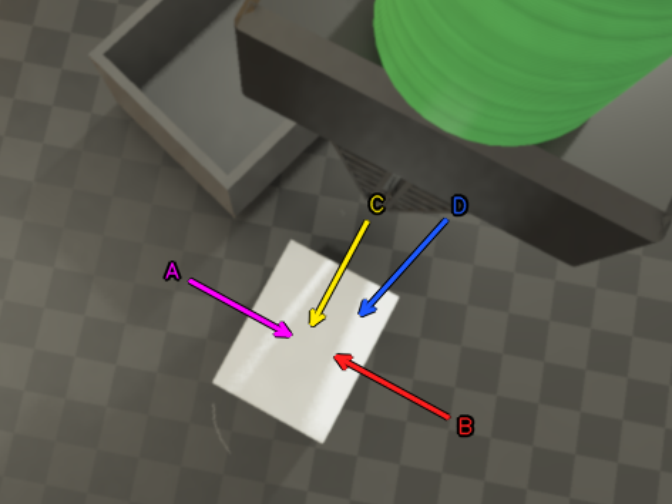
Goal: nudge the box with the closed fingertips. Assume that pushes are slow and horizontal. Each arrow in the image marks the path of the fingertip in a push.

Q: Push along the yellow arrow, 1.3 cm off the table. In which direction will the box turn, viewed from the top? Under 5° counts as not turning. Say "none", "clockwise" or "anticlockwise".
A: none

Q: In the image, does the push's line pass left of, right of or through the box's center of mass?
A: Through it

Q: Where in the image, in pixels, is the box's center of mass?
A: (304, 340)

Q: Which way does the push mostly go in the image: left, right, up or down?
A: down

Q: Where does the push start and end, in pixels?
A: From (366, 222) to (312, 323)
